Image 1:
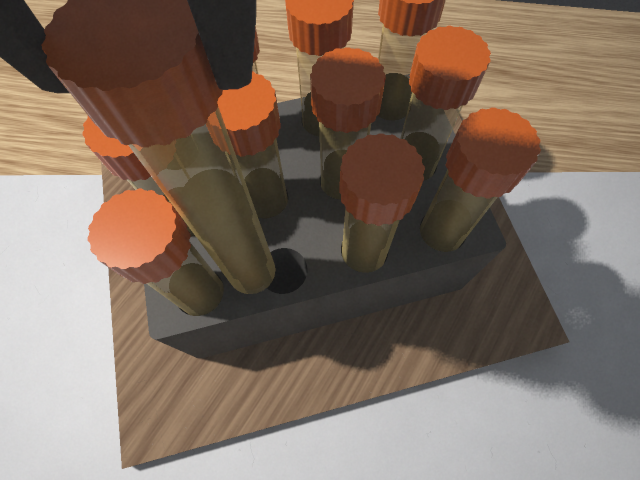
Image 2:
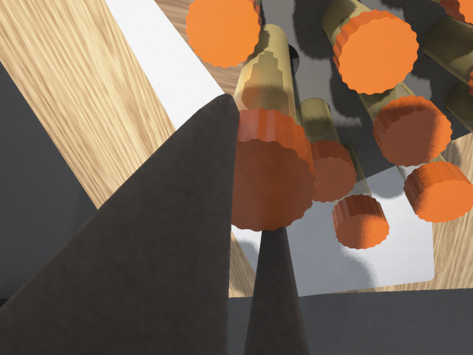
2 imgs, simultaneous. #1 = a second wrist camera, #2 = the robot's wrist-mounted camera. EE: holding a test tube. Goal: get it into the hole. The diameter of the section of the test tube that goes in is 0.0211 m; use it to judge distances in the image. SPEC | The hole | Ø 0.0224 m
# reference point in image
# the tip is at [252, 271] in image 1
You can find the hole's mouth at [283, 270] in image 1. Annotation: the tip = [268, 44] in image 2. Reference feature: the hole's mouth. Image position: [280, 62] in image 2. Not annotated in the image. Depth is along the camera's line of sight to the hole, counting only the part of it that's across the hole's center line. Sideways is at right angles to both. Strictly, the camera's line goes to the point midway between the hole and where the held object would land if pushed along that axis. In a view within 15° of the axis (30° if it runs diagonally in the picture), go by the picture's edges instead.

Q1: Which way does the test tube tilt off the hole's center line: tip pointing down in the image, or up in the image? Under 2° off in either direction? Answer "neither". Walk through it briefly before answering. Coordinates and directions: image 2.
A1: Tip at [268, 44]
50 mm back along its center line: [266, 74]
If it were straight, that would be at [266, 74]
The difference has a component of 0.0 px down in the image
At about 2.37 px/mm, that's 0.0 / 2.37 = 0.0 mm
Its back end leans asin(0.0 / 50) = 0° that way
=> neither

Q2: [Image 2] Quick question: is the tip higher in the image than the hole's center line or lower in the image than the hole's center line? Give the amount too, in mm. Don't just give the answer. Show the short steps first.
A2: Tip at [268, 44], hole at [280, 62]
Gap along the axis ≈ 6.1 mm
Pushed straight in, it lands at [268, 41]
Its miss has a component of 20.7 px up in the image
Scale that way ≈ 1.81 px/mm
Offset = 20.7 / 1.81 = 11.4 mm
=> higher, 11.4 mm

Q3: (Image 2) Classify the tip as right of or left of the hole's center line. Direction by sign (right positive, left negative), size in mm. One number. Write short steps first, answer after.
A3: Tip at [268, 44], hole at [280, 62]
Gap along the axis ≈ 6.1 mm
Pushed straight in, it lands at [268, 41]
Its miss has a component of 12.7 px left
Scale that way ≈ 1.74 px/mm
Offset = 12.7 / 1.74 = 7.3 mm
=> -7.3
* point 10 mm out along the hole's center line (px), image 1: [281, 263]
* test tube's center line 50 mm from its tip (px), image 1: [227, 224]
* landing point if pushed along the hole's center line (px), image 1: [254, 275]
